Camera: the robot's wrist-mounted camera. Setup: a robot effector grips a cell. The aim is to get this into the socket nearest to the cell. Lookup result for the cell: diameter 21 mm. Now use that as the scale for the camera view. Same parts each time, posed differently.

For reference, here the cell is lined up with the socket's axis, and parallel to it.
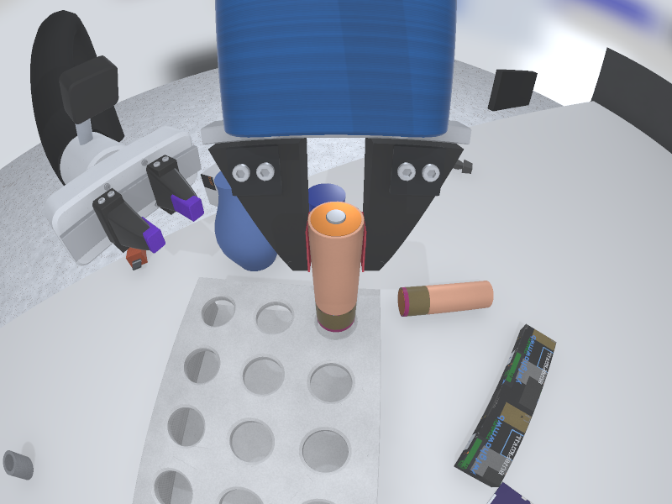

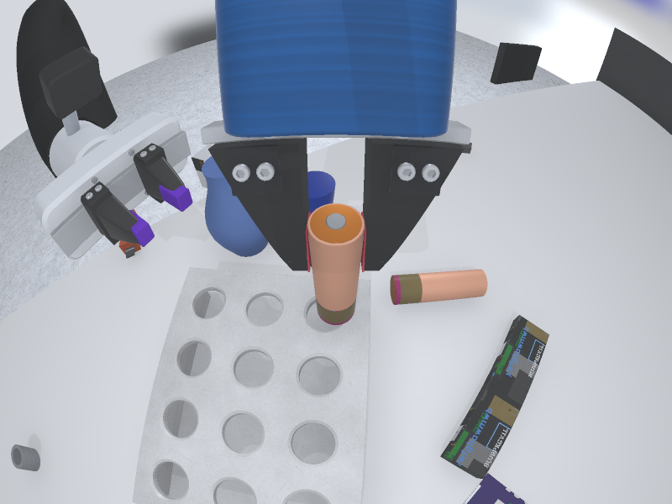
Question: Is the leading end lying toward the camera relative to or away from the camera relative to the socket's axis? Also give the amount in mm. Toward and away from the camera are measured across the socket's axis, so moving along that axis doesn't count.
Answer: Away, 1.1 mm
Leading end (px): (336, 308)
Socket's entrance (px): (325, 312)
